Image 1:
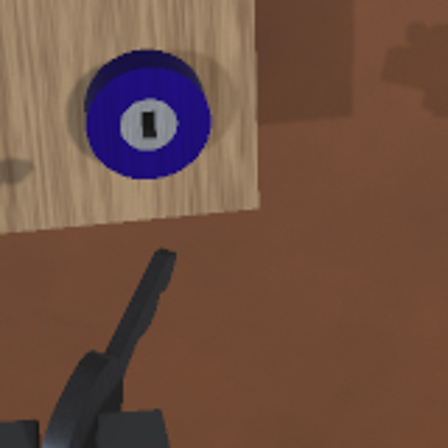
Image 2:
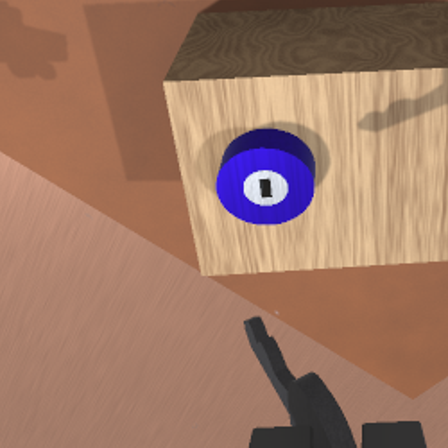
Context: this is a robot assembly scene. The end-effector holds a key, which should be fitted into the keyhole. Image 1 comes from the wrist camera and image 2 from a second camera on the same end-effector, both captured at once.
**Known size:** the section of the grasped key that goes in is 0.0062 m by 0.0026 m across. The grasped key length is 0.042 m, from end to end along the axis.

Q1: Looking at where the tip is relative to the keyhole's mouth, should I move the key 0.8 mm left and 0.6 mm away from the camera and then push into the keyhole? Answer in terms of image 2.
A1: Not yet. Swing the key's tail end 26° left and 18° away from the camera, pivoting on its tip. Turn it 2° counterclockwise, as seen from its tail end. Then make that move, and push it straight in.

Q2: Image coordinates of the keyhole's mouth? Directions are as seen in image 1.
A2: (148, 125)

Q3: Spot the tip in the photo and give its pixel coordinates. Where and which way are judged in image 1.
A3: (168, 253)

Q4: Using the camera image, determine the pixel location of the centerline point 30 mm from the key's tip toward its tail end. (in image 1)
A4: (92, 413)

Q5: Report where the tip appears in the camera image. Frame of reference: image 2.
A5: (250, 322)

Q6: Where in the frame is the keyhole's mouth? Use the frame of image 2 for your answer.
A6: (265, 188)

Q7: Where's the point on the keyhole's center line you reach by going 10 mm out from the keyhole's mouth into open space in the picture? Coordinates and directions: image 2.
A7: (261, 214)

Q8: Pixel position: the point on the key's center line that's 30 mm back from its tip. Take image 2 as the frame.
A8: (315, 432)

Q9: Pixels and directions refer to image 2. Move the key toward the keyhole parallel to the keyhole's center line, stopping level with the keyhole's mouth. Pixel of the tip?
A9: (268, 186)

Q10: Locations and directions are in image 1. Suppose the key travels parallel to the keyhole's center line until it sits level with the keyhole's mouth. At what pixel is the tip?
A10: (144, 127)

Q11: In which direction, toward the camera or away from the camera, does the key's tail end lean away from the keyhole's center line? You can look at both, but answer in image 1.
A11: Away

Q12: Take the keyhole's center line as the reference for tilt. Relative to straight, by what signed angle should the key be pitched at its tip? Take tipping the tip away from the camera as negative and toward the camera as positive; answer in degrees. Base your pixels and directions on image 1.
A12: -9°
